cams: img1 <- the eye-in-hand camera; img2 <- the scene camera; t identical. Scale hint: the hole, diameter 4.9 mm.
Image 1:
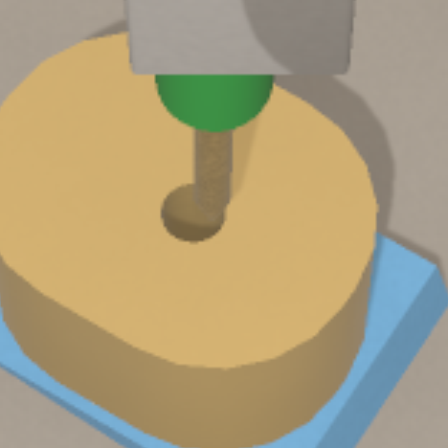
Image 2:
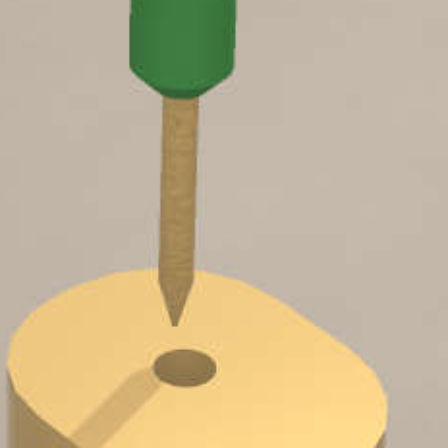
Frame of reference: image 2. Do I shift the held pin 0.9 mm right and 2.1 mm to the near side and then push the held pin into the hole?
Not yet. Tilt the held pin's back end 4° to the near side, pivoting on its tip. Then make that move, and push it straight in.
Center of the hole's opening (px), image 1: (193, 212)
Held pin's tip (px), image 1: (211, 218)
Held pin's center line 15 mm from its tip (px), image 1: (213, 129)
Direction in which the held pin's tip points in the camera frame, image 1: [-0.02, 0.27, 0.96]
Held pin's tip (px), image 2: (174, 325)
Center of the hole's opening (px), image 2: (184, 368)
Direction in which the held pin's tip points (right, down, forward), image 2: [-0.02, 0.85, 0.53]
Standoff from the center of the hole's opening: 2.5 mm
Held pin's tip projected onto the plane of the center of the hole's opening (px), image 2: (173, 351)
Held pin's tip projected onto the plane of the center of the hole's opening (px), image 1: (212, 233)
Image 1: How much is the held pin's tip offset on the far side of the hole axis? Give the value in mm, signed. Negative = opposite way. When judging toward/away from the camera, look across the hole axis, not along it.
-1.8
